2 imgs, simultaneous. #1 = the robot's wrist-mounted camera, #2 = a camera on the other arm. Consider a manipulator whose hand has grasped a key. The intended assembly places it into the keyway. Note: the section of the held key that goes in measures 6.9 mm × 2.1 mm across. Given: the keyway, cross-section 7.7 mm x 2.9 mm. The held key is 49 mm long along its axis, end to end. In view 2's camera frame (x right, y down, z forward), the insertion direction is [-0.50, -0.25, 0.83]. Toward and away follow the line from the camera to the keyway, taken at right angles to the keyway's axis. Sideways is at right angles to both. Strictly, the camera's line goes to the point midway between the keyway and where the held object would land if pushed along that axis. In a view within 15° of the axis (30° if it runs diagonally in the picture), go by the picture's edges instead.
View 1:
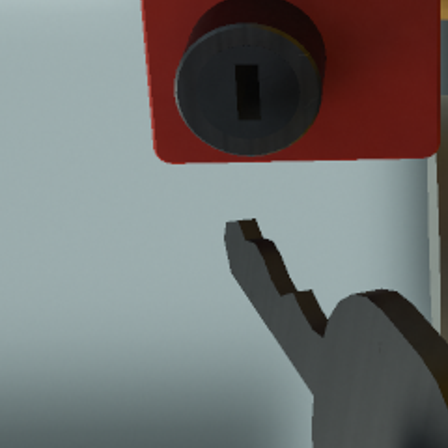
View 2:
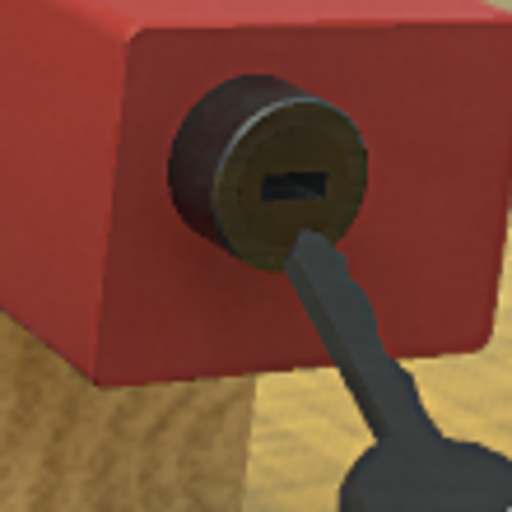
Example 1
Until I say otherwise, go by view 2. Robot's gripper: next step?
Swing the key's back end 25° toward the top of the picture and 14° toward the viewer, pivoting on its tip. Turn it 11° anticlockwise, as seen from its back end. Move the key 4 mm toward the top of the picture and 8 mm away from the viewer. Then push it straight in.
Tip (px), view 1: (233, 229)
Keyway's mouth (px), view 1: (248, 92)
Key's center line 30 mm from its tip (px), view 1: (356, 399)
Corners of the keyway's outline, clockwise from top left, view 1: (234, 64), (258, 64), (261, 120), (238, 120)
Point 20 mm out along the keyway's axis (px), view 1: (226, 180)
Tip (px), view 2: (304, 238)
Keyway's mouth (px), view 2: (293, 186)
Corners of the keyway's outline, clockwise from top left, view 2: (262, 174), (327, 171), (324, 198), (259, 201)
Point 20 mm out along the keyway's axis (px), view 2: (402, 248)
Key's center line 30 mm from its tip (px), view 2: (441, 491)
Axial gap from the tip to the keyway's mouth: 16 mm
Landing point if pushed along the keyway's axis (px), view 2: (219, 188)
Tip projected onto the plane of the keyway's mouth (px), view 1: (250, 154)
